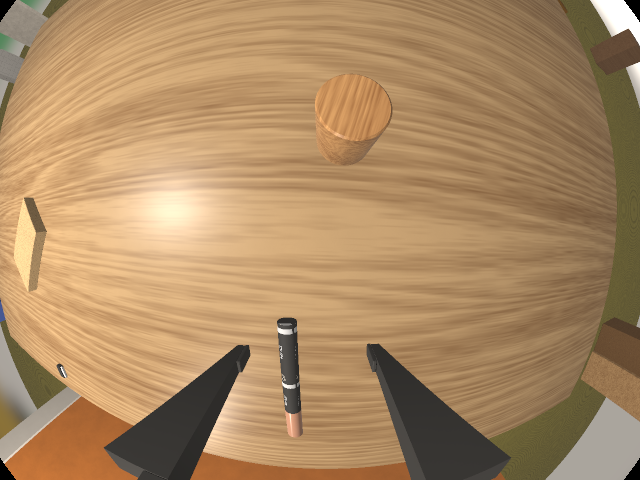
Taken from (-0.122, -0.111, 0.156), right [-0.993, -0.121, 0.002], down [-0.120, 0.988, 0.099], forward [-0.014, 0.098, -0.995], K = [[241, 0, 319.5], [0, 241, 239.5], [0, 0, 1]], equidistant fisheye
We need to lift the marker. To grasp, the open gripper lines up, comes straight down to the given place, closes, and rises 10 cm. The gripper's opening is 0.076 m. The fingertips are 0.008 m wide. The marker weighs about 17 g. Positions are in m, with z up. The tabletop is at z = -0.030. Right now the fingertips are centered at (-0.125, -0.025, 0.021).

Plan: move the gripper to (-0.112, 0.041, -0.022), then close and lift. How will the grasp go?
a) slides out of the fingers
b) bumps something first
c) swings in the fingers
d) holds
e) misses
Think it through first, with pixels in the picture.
Open fingertips: (247, 381) and (329, 383)
Their height above the table: 0.008 m
Way in: clear.
The fingers overlap it by 0.008 m from their tips.
Width at the pads: 0.015 m
Once gripped, the pads press on it head-on.
Weight: about 17 g
Center of mass: (291, 387), 0.004 m horizontally from the middle of where it's gripped
The pads can hold that.
Answer: d
